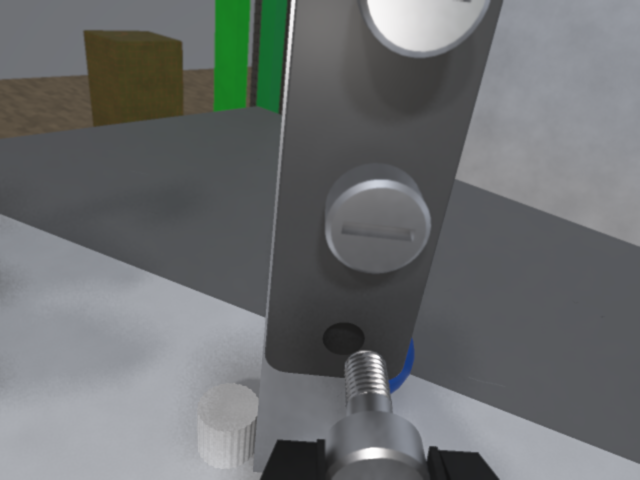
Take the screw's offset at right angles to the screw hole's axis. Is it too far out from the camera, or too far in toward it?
Too far out from the camera, 3 mm.
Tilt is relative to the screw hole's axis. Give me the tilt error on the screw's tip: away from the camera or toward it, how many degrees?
Away from the camera, 3°
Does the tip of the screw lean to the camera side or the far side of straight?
It leans to the far side, by 3°.
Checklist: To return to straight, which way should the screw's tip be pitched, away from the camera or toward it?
The tip should be pitched 3° toward the camera.
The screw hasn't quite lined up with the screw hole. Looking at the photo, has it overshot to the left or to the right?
It has overshot to the right.
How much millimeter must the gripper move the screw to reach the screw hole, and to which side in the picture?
5 mm to the left
